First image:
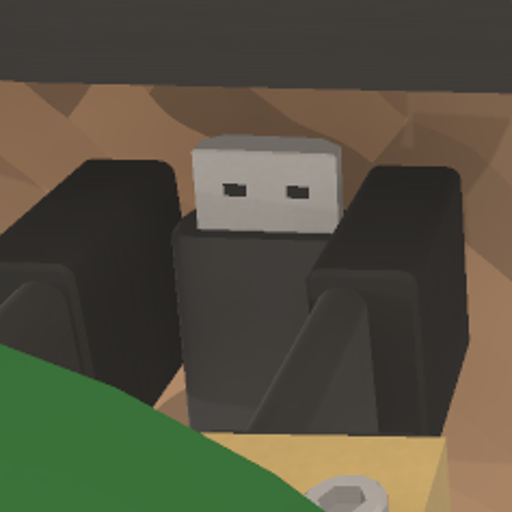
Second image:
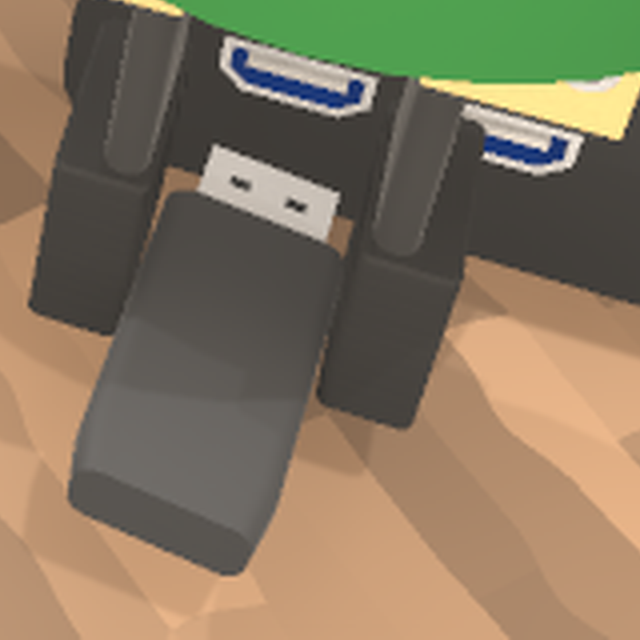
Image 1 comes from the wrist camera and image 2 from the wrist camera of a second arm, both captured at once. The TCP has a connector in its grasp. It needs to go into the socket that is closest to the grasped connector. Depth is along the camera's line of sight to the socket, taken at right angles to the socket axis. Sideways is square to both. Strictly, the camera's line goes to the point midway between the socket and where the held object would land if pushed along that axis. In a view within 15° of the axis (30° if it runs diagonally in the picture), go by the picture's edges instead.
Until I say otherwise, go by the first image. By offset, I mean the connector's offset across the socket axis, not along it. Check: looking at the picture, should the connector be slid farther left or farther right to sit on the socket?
Farther left
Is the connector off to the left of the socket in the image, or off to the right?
It's off to the right.
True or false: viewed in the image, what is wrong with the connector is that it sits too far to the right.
True
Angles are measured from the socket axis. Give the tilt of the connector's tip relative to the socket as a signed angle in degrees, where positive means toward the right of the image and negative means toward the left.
+3.2°
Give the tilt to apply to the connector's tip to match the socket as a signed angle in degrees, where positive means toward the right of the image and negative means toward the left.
-3.2°
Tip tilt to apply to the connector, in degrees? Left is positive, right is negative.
+3.2°
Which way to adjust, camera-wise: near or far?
Near.
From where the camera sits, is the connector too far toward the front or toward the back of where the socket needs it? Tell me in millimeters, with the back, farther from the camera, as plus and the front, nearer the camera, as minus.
+3.6 mm
